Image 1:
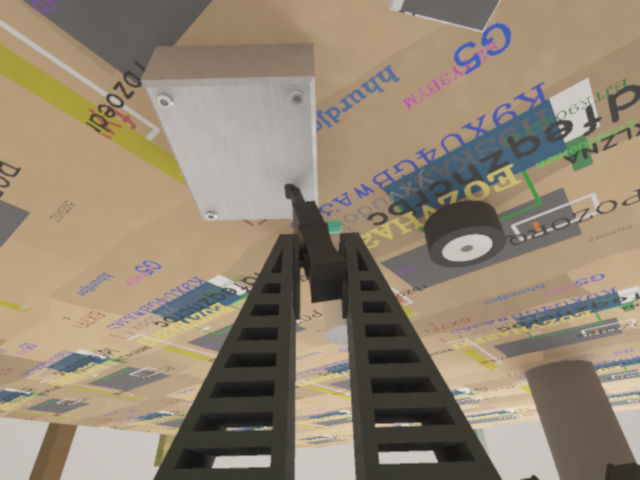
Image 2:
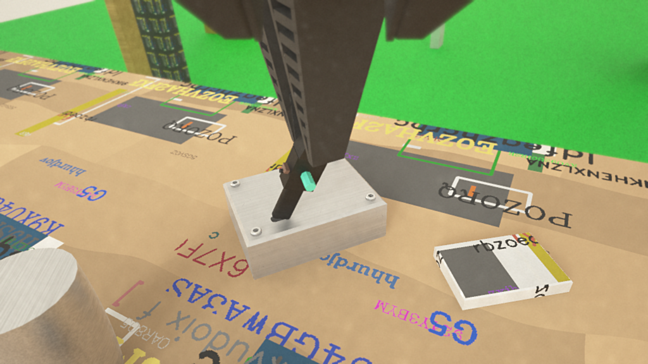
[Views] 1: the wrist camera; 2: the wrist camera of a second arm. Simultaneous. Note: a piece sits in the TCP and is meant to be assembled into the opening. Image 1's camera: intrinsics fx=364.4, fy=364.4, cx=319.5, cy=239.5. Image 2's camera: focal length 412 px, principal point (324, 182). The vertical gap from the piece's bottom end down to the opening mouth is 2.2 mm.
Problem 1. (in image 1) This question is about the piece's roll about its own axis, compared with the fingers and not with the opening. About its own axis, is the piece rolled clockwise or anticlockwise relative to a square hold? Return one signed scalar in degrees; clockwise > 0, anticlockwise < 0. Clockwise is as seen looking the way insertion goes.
1
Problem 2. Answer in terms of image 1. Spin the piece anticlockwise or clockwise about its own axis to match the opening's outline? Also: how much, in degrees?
3° anticlockwise
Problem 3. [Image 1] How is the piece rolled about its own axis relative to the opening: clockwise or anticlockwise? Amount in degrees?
3° clockwise
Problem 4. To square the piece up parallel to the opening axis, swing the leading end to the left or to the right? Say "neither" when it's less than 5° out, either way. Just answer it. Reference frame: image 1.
Right
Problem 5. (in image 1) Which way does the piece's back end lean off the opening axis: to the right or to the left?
Right
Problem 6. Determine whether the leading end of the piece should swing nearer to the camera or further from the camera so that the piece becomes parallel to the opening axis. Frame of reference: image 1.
Nearer
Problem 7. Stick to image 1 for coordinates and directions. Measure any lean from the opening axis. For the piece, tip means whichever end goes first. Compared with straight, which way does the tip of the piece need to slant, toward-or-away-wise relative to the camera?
Toward the camera
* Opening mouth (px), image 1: (290, 191)
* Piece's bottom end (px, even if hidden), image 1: (295, 196)
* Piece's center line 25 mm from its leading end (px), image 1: (307, 227)
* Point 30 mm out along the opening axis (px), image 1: (288, 256)
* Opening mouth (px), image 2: (280, 217)
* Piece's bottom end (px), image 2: (280, 216)
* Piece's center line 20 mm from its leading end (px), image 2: (297, 181)
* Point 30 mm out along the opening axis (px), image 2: (272, 158)
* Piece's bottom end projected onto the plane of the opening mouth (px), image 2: (281, 220)
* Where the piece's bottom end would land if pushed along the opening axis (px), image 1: (295, 192)
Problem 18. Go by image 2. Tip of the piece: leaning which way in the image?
Left
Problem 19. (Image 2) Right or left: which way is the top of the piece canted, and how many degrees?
Right, 25 degrees
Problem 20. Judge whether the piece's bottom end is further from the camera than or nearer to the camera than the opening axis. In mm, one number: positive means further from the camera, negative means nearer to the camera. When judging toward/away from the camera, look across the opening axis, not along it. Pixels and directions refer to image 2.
-2.2
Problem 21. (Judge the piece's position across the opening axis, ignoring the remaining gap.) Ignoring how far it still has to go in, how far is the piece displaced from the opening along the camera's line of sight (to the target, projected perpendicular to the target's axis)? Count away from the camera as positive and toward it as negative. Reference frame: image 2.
-2.2 mm
